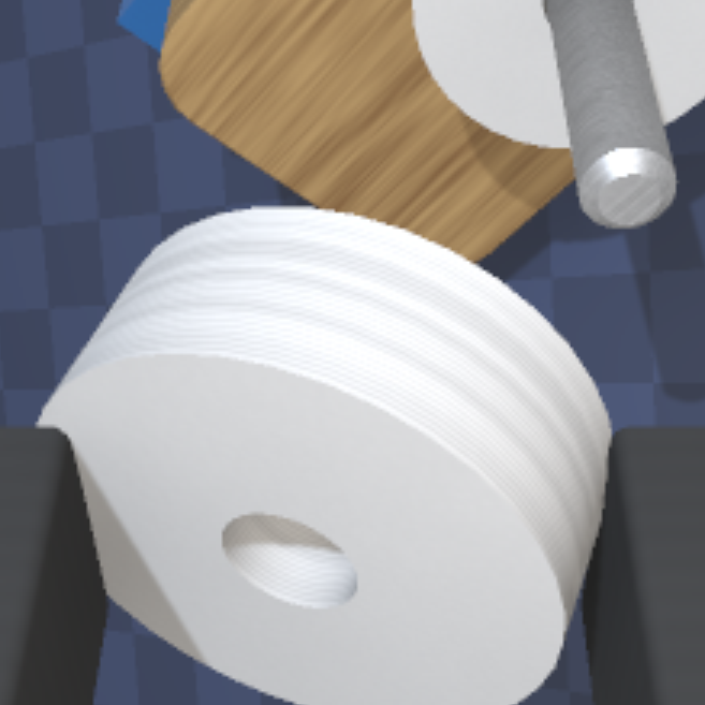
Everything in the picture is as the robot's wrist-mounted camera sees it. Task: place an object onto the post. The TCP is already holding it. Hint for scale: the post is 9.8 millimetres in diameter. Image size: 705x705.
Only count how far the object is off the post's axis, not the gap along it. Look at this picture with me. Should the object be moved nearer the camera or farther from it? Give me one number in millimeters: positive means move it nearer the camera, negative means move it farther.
-7.9 mm

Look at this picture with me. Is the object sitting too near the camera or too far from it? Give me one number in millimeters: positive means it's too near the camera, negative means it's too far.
+7.9 mm

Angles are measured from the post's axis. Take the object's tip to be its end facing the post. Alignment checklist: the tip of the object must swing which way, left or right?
left

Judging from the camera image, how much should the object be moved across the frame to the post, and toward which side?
25.7 mm toward the right
